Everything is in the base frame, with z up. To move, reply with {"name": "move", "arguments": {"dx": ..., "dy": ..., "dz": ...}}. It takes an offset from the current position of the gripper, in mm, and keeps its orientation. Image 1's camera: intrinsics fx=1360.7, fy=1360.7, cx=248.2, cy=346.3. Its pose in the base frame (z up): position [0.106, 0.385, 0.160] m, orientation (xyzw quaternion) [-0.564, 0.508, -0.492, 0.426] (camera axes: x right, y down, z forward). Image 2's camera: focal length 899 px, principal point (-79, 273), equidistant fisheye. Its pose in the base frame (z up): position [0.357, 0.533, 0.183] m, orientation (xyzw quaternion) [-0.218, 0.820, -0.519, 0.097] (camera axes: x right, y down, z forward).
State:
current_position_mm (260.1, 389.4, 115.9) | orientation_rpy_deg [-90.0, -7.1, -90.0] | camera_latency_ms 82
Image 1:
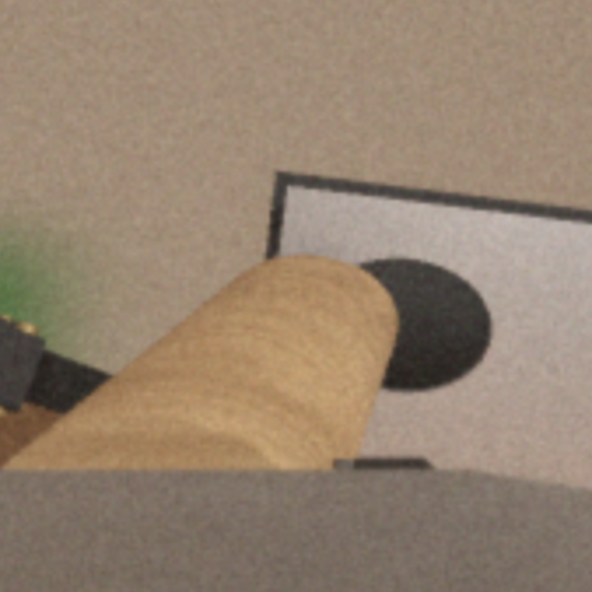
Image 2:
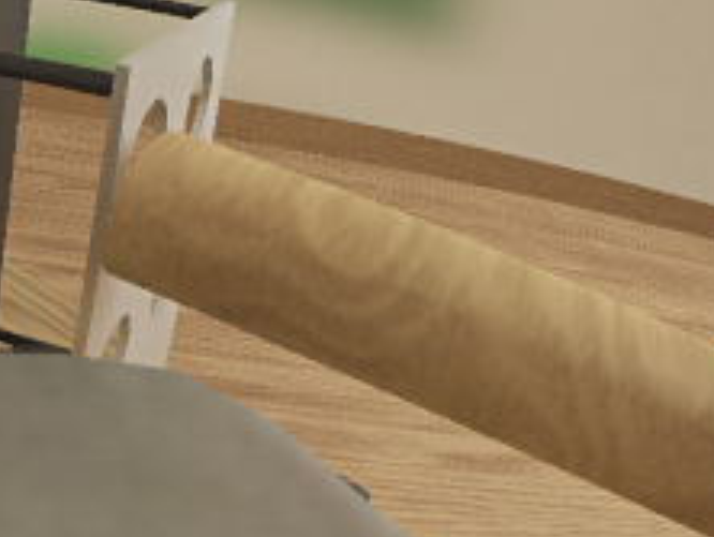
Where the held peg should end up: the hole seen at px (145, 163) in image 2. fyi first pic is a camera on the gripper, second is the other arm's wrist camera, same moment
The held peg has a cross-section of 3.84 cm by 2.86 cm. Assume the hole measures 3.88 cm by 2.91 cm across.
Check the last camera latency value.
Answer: 82 ms
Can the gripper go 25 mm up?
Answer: {"name": "move", "arguments": {"dx": 0.0, "dy": 0.0, "dz": 25.0}}
